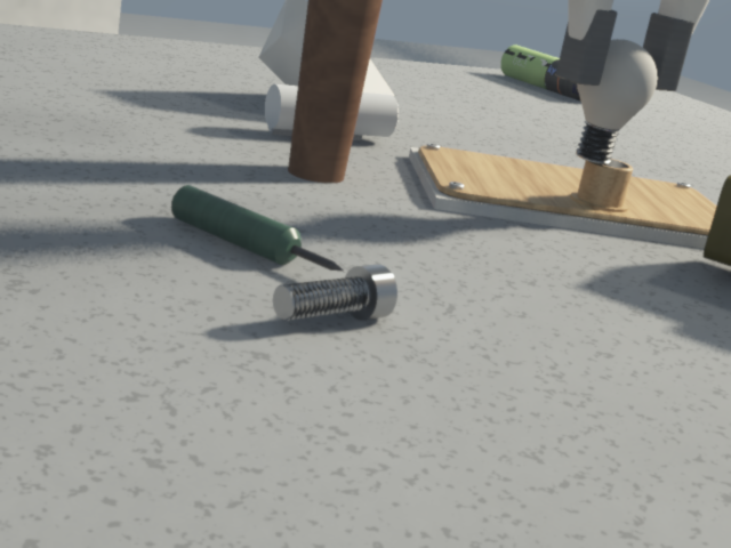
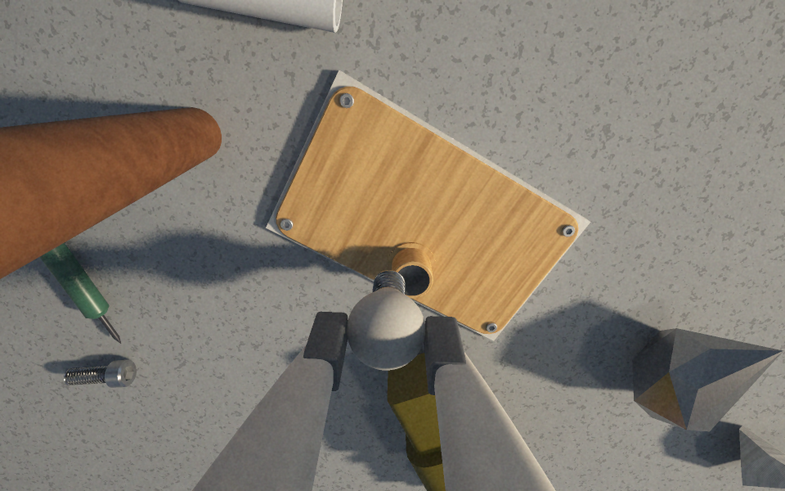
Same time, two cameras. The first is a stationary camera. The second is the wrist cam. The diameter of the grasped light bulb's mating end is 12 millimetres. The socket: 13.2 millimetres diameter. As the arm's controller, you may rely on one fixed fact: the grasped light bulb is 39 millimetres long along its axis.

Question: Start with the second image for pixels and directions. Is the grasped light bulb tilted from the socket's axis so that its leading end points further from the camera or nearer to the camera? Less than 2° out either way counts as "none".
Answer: Nearer

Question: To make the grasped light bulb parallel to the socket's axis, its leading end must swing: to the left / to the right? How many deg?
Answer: Left, 1°

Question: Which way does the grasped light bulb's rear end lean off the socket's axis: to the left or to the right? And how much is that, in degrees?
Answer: Left, 1°

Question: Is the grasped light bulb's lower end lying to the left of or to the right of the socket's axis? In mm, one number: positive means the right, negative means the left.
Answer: -8.6

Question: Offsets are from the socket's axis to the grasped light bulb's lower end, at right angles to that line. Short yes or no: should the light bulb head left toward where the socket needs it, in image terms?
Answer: No

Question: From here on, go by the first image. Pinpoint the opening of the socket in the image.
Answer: (609, 162)

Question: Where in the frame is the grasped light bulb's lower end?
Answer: (592, 158)

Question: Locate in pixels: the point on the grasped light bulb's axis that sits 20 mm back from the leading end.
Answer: (610, 99)

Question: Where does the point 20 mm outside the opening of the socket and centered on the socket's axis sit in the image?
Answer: (624, 103)

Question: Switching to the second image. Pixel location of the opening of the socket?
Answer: (412, 280)

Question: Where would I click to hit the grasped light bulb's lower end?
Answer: (389, 282)

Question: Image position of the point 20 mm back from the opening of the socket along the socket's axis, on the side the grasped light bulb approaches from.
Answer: (414, 309)

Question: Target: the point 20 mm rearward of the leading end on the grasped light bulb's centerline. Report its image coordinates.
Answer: (387, 316)

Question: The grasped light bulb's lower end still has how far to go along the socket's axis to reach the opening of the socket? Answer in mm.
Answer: 1.5 mm

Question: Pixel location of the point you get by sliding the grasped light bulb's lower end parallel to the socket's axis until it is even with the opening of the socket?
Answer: (389, 280)

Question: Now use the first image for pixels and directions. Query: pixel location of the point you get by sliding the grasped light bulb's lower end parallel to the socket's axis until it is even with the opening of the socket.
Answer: (591, 162)

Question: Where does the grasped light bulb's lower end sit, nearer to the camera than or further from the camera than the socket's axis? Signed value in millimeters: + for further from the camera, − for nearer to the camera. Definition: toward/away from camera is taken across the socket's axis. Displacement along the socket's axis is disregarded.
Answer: -6.5

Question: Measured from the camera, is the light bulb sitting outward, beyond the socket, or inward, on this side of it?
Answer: Inward
